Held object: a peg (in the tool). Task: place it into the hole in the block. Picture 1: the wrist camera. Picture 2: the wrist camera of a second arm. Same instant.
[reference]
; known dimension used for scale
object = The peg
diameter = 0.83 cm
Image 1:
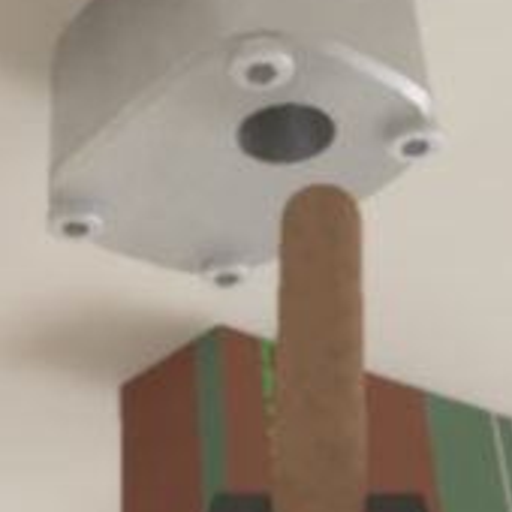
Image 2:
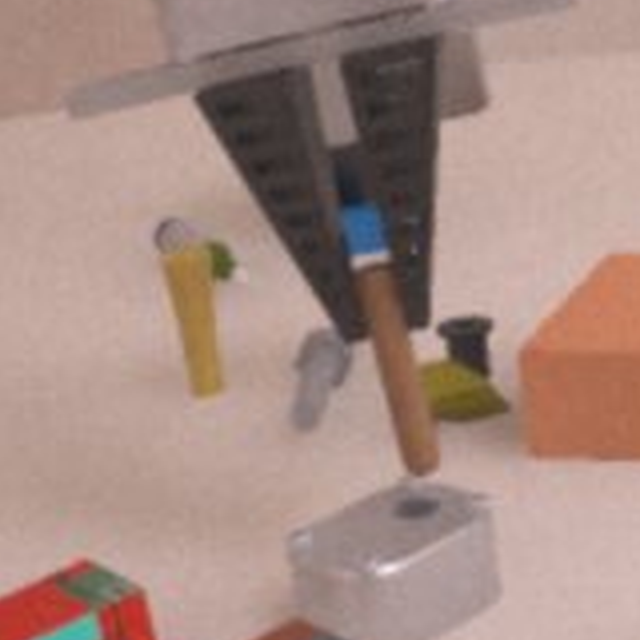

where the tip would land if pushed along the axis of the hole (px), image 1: (314, 130)
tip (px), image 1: (321, 190)
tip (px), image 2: (425, 474)
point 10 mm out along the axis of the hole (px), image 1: (294, 213)
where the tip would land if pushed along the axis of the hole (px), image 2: (430, 506)
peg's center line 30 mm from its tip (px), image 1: (318, 468)
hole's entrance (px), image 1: (286, 134)
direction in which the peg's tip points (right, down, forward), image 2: [0.18, 0.91, 0.37]
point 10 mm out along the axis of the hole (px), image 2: (410, 466)
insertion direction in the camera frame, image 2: [0.08, 0.92, 0.39]
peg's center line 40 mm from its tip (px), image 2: (381, 300)
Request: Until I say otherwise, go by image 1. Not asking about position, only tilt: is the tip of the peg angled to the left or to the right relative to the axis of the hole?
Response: right
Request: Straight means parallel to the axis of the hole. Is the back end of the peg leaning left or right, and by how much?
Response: Left, 6°
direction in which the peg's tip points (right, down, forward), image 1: [-0.01, -0.84, 0.54]
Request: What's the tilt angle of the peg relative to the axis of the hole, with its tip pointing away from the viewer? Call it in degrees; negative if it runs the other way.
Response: 1
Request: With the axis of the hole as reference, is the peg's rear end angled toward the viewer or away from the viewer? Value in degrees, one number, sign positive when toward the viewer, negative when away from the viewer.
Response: 1
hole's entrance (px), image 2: (416, 508)
